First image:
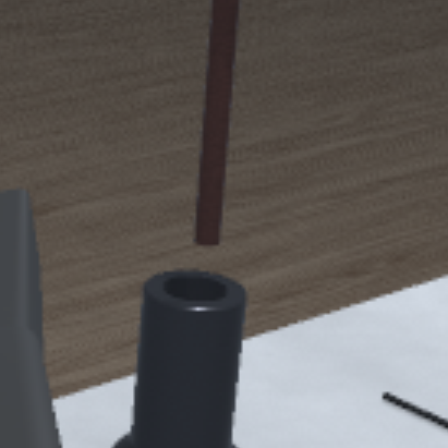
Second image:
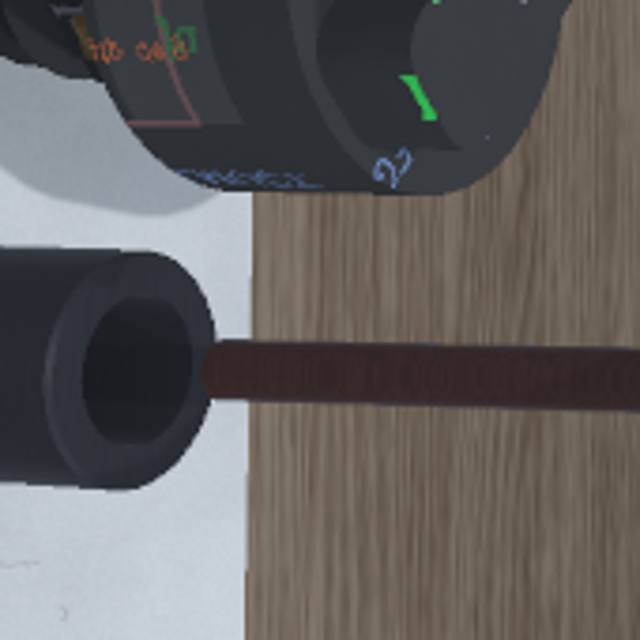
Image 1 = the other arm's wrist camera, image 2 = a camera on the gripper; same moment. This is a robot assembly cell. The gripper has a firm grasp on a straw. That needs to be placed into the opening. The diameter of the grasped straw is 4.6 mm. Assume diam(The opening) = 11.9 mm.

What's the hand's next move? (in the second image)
It's lined up and straight, so guide it straight in.
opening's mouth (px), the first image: (195,288)
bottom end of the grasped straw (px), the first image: (206,241)
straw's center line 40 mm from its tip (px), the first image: (224,14)
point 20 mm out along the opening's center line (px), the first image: (205,182)
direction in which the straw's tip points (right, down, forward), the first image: [0.00, 0.91, 0.42]
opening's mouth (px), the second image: (138,370)
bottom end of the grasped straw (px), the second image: (222,370)
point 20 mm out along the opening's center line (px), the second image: (355,381)
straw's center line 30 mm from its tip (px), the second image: (570,378)
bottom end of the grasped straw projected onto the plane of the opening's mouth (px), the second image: (116,364)
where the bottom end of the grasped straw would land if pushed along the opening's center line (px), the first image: (201,293)
